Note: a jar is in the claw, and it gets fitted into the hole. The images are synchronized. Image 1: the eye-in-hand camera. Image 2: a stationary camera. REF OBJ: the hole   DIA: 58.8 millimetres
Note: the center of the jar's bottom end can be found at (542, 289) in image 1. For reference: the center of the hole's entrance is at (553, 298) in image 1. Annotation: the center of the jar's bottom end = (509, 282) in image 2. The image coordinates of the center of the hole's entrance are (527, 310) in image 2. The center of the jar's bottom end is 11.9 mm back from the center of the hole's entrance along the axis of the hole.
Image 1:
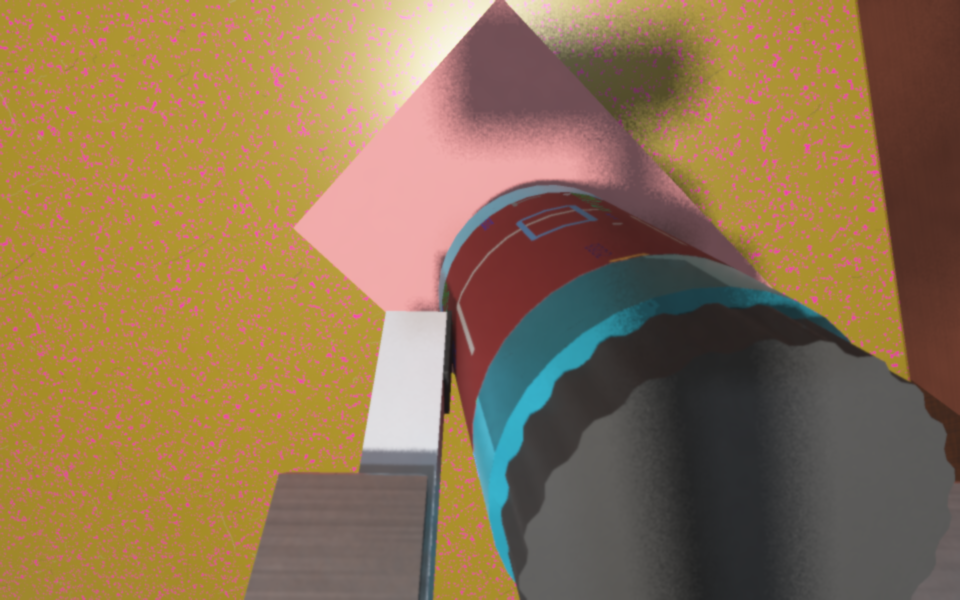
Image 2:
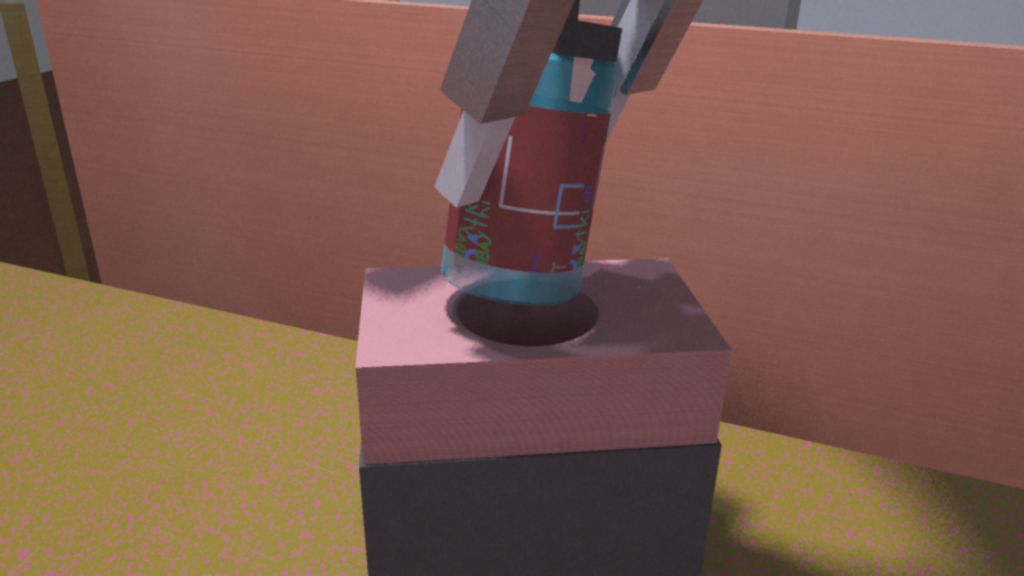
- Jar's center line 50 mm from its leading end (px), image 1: (600, 364)
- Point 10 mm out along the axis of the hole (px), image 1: (555, 310)
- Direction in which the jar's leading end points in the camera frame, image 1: [-0.14, -0.31, 0.94]
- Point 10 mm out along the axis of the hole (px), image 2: (528, 288)
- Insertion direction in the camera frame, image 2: [-0.02, 0.89, 0.45]
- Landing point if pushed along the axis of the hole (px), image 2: (509, 308)
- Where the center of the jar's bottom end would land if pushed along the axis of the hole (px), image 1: (540, 276)
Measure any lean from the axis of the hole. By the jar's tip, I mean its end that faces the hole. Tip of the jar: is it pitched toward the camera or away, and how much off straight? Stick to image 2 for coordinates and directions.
Toward, 9°
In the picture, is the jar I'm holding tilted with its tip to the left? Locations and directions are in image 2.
Yes
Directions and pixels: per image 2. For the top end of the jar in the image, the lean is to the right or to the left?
right
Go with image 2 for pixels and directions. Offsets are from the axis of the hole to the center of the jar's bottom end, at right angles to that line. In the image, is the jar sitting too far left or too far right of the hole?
Left
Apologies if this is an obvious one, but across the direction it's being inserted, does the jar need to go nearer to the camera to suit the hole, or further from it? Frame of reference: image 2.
nearer
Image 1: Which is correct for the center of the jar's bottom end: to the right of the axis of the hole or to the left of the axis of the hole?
Left
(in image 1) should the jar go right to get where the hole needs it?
yes
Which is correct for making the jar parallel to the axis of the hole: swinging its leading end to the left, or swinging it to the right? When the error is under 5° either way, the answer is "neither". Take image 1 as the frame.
Right
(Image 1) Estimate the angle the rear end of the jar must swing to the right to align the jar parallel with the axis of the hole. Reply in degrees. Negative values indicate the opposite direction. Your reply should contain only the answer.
-11
